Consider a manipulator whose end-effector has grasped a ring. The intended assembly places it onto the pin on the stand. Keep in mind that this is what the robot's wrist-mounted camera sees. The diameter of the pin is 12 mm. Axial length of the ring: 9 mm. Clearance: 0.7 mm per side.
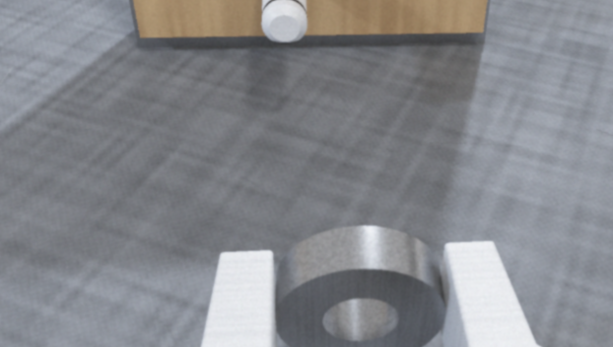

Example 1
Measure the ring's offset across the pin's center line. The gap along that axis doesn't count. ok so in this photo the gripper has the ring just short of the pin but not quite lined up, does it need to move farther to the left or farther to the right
farther to the left

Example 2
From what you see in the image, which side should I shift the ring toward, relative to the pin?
The left

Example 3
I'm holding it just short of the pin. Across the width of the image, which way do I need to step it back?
To the left.

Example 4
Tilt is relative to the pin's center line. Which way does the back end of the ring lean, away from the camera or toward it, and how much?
Away from the camera, 6 degrees.

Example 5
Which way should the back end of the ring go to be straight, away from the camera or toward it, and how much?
Toward the camera, 6 degrees.

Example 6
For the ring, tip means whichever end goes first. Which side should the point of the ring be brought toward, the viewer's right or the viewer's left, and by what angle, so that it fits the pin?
The viewer's left, 2°

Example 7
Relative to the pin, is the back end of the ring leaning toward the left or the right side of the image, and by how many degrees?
Toward the left side, 2 degrees

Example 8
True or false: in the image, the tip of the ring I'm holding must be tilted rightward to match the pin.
False

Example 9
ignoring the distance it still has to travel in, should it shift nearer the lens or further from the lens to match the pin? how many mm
nearer the lens, 1.1 mm
